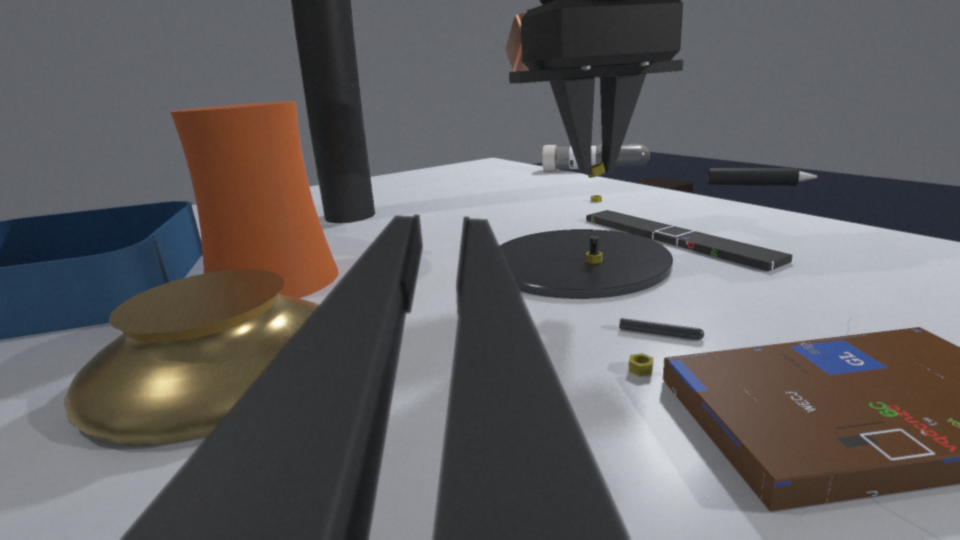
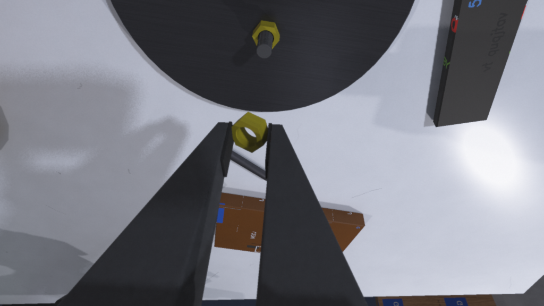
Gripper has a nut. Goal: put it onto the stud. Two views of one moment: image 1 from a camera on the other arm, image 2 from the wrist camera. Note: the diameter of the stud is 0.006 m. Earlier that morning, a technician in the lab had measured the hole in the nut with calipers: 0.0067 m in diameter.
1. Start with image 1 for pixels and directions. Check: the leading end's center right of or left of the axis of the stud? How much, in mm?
right, 1.4 mm

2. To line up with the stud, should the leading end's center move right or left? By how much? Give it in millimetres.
left, 1.4 mm

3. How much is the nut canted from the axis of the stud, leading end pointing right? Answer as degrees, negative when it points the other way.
21.5

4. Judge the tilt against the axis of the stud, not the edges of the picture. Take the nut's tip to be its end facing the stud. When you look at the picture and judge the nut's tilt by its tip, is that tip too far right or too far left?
The tip is too far right.

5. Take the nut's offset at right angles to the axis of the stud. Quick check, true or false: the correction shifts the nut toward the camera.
False

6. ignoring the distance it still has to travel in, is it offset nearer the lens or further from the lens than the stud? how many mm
nearer the lens, 2.7 mm
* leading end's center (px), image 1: (597, 174)
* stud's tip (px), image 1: (594, 237)
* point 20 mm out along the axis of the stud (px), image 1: (594, 205)
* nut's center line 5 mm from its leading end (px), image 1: (594, 166)
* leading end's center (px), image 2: (254, 127)
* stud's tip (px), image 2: (263, 51)
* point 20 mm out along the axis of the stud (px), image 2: (259, 81)
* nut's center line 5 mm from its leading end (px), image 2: (246, 136)
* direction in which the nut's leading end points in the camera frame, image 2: [0.40, -0.58, 0.70]
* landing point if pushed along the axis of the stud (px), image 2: (263, 58)
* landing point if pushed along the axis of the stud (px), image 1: (596, 238)

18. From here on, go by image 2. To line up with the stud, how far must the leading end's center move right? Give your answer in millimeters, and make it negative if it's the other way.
-0.4

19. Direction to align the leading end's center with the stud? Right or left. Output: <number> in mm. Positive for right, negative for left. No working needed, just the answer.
-0.4

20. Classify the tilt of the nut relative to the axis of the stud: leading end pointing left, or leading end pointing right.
right

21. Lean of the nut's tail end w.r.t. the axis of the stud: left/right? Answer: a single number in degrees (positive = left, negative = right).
21.6
